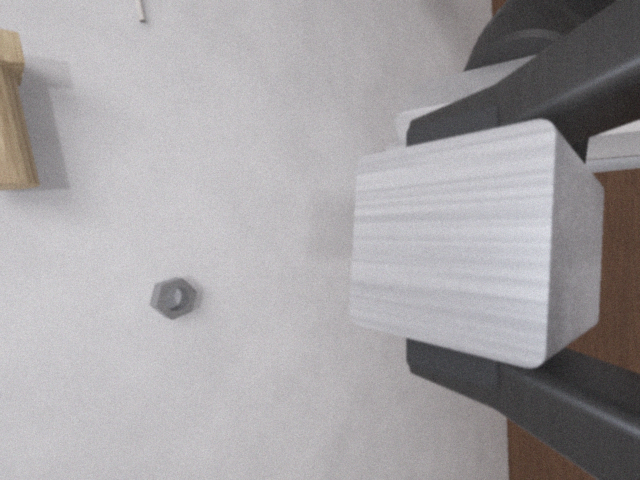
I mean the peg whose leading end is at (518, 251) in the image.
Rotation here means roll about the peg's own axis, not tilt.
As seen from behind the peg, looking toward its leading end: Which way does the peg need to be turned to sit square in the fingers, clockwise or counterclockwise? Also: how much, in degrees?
counterclockwise, 2°
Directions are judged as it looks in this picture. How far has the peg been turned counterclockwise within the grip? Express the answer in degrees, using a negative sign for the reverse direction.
-2
